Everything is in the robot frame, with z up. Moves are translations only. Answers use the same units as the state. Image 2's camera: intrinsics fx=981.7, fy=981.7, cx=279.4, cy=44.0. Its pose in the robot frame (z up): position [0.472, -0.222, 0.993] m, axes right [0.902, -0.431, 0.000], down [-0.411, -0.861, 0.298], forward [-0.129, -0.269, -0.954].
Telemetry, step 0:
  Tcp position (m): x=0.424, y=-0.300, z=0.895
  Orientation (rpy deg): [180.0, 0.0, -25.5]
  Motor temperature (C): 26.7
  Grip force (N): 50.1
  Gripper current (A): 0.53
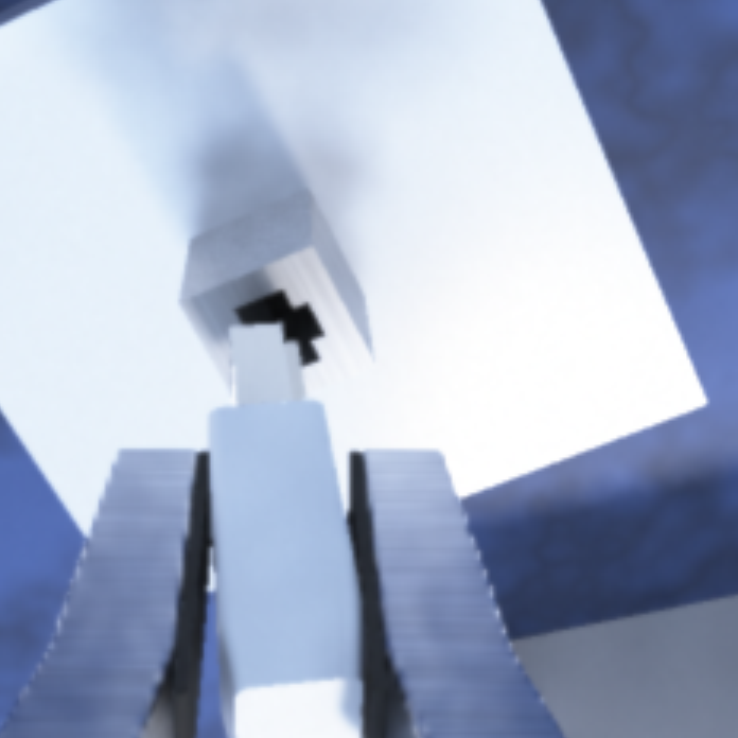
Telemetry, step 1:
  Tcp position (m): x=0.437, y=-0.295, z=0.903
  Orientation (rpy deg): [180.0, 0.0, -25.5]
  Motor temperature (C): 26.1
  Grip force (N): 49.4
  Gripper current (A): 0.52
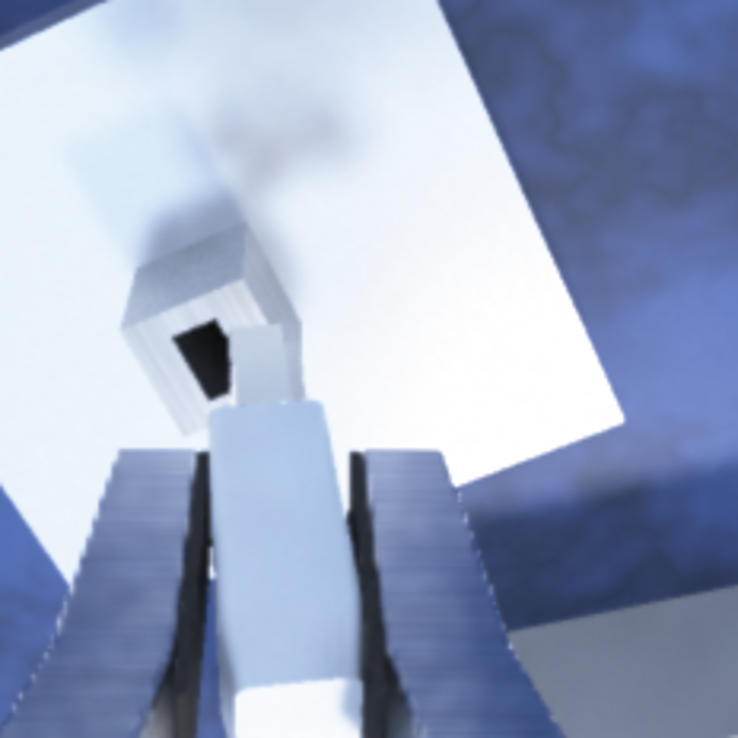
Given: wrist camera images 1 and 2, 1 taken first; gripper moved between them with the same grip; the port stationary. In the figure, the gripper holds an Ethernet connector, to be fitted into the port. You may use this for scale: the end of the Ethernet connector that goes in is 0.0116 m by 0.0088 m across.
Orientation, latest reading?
[180.0, 0.0, -25.5]
